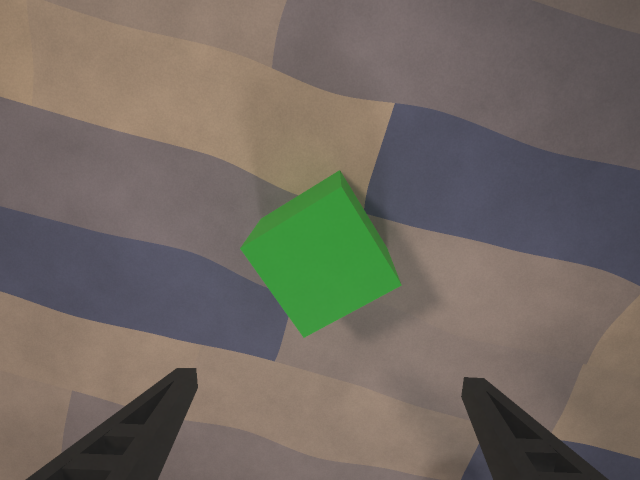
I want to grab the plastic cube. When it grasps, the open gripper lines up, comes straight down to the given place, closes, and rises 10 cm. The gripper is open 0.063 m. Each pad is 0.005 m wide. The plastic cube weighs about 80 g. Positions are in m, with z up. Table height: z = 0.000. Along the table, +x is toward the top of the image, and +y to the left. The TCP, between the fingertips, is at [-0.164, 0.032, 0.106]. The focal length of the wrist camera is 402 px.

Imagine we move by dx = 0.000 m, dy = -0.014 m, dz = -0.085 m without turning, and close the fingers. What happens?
A finger hits the plastic cube on the way in.

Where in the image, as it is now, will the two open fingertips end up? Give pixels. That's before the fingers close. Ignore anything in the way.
[291, 256] and [435, 260]

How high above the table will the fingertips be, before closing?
0.021 m

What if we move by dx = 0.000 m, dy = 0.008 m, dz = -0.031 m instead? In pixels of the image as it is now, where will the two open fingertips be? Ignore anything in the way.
[203, 316] and [406, 322]

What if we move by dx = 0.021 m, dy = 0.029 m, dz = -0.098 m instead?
[200, 203] and [338, 205]

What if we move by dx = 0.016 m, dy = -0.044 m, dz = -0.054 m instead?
[367, 246] and [549, 250]

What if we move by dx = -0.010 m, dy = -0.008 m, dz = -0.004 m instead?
[235, 402] and [483, 411]

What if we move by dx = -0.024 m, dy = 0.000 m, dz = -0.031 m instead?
[234, 380] and [426, 387]
